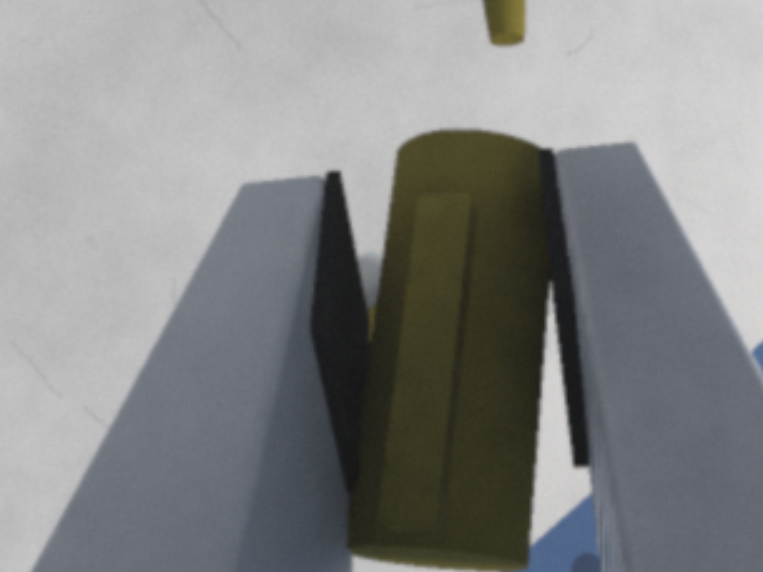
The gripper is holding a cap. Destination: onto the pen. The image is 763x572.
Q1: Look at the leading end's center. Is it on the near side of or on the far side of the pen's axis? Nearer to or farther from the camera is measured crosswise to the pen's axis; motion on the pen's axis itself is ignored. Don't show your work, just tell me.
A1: far side

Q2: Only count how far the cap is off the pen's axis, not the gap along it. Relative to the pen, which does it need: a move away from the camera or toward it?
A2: toward

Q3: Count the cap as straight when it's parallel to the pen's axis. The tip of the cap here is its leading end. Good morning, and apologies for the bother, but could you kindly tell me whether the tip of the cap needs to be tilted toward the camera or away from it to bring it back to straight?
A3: Toward

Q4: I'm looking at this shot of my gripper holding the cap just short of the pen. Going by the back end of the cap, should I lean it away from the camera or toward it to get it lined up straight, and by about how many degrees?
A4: Away from the camera, 5°

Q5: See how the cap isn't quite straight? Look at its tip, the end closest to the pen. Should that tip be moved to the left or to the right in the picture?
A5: Left

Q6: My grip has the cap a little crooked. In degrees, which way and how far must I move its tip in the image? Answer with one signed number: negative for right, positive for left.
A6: 9°

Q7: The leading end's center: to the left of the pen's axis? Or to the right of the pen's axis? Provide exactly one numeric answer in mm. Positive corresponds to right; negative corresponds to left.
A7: -3.1

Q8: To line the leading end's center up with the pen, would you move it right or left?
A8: right
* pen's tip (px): [507, 39]
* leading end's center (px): [478, 160]
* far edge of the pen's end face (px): [507, 46]
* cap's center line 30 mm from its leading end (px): [436, 551]
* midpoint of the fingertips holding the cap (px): [451, 239]
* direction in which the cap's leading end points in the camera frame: [0.08, -0.89, 0.45]
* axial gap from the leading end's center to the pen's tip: 9.2 mm
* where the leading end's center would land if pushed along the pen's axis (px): [470, 55]
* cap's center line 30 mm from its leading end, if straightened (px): [505, 553]
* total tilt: 11°
